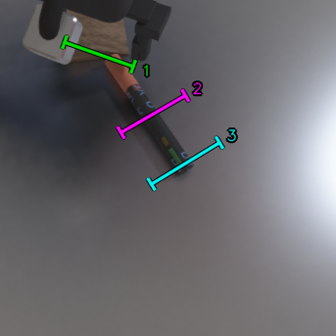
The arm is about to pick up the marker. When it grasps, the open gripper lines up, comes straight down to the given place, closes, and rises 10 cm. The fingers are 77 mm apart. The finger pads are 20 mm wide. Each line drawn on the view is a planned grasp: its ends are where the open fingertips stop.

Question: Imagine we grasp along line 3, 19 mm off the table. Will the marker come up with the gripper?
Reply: No
